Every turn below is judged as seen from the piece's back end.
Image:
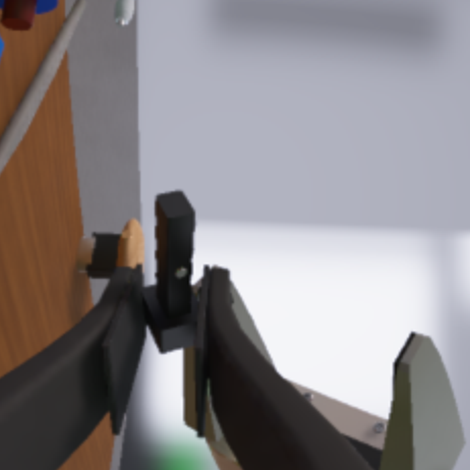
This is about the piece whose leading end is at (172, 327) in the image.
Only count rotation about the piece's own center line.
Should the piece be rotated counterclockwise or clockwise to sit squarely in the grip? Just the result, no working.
clockwise
